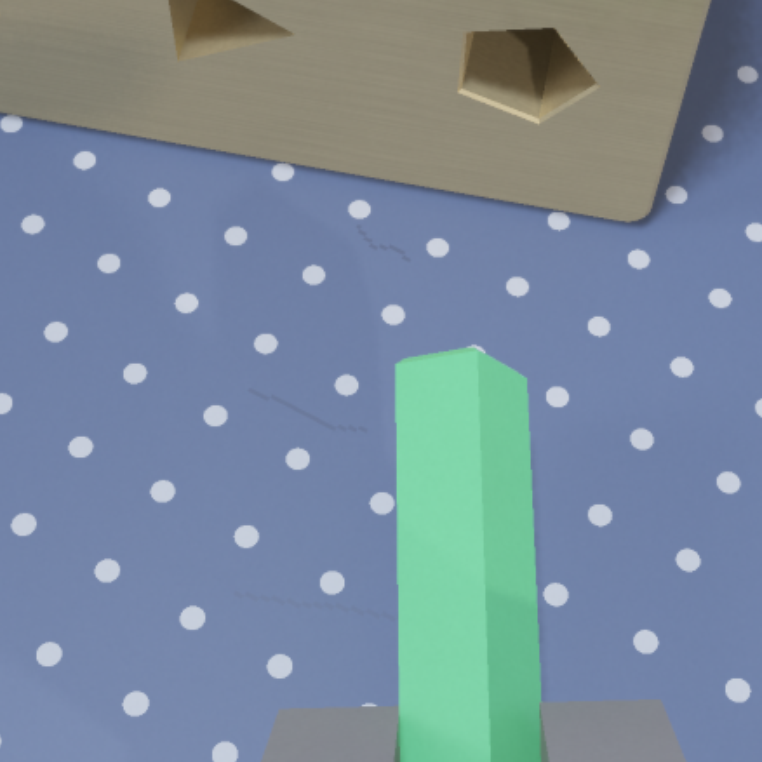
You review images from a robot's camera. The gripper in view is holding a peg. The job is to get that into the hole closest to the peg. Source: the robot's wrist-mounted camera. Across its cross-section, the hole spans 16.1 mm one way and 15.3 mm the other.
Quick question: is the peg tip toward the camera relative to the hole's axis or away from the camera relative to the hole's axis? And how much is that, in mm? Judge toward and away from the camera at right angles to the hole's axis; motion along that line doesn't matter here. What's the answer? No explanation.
Away, 7.6 mm
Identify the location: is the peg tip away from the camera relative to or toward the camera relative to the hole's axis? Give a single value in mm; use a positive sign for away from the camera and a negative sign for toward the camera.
7.6
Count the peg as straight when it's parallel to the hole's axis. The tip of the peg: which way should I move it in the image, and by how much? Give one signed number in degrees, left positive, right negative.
-12°
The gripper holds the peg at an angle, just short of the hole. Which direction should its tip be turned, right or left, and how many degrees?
Right, 12 degrees
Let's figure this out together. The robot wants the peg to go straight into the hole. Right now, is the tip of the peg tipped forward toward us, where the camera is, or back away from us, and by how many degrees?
Forward toward us, 3 degrees.
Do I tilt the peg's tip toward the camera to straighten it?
No.
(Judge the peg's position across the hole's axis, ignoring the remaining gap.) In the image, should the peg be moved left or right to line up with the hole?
Right
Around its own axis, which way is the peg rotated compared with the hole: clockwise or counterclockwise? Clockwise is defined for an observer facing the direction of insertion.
Counterclockwise
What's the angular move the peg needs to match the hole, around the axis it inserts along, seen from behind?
4 degrees clockwise
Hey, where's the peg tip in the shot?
[455, 372]
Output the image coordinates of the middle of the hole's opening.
[522, 73]
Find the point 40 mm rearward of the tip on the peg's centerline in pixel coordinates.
[464, 737]
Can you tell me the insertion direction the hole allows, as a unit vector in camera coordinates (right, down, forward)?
[0.18, -0.88, 0.44]
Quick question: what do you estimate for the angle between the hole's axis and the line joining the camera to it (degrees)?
51°
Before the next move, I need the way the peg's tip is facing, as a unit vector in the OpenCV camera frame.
[-0.02, -0.92, 0.38]
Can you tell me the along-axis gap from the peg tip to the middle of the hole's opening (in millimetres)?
35.7 mm
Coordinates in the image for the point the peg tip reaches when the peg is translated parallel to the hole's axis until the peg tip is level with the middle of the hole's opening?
[507, 113]
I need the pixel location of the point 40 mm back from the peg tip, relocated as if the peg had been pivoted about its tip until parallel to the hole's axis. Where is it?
[384, 724]
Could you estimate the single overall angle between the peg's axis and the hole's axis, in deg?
12°
